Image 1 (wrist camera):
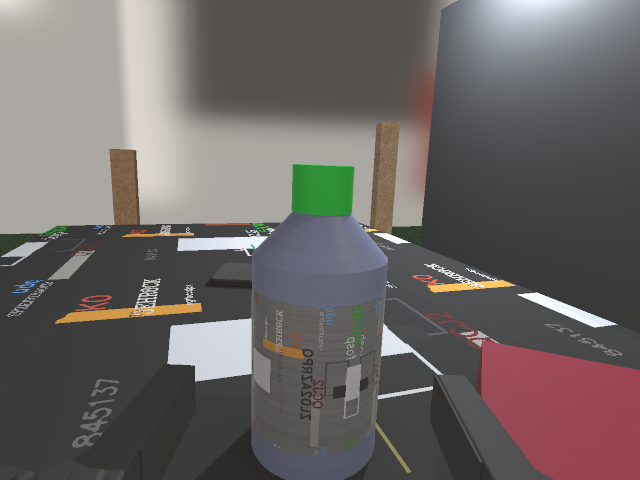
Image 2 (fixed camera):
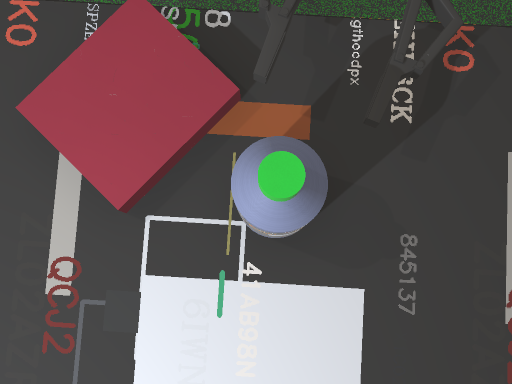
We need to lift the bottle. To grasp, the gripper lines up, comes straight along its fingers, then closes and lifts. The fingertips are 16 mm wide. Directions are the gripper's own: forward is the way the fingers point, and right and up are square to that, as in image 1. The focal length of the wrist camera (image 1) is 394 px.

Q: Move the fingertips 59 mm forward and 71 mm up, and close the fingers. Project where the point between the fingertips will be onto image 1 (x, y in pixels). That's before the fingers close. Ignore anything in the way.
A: [323, 164]

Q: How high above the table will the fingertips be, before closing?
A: 139 mm

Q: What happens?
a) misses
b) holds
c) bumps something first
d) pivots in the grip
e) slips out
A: e
